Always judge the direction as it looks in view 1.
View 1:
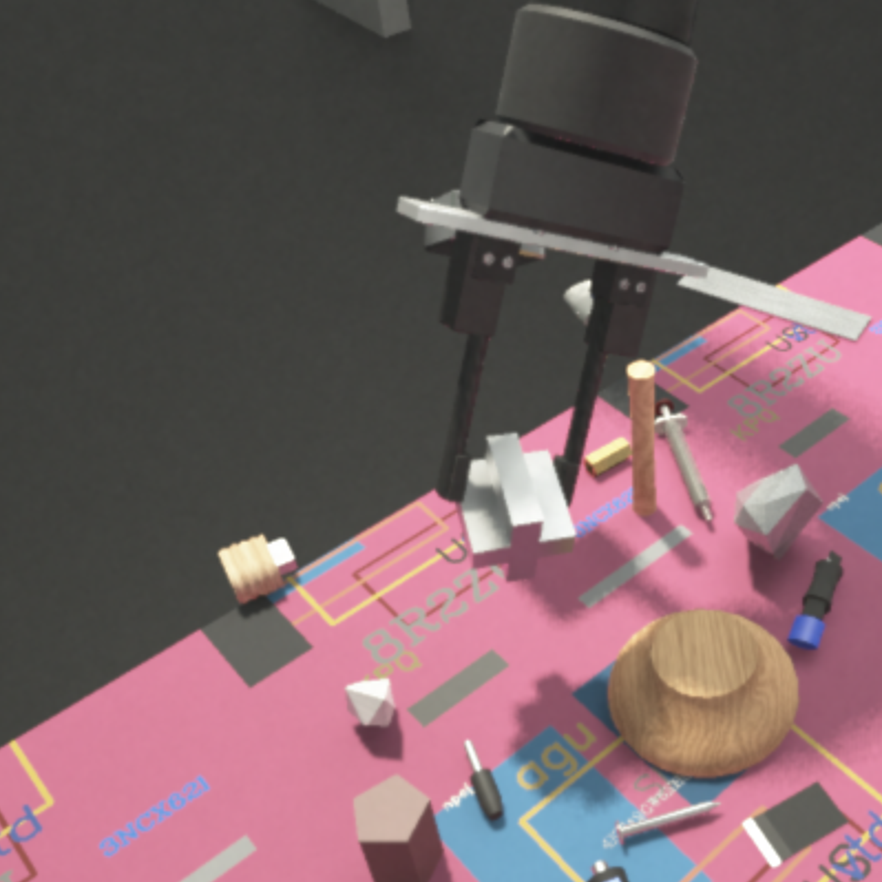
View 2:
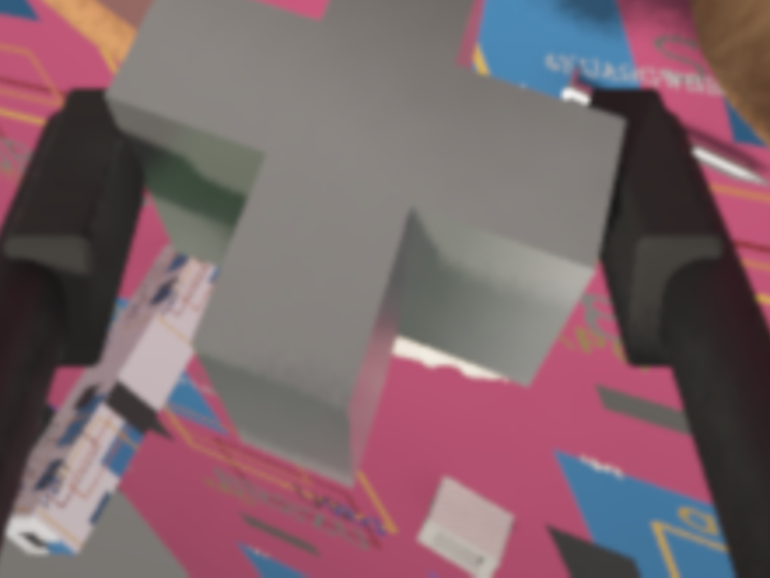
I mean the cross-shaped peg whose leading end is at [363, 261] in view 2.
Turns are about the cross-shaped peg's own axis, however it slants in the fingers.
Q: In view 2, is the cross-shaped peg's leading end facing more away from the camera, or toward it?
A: Away
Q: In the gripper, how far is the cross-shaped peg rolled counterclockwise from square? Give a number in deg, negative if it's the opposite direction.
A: 19
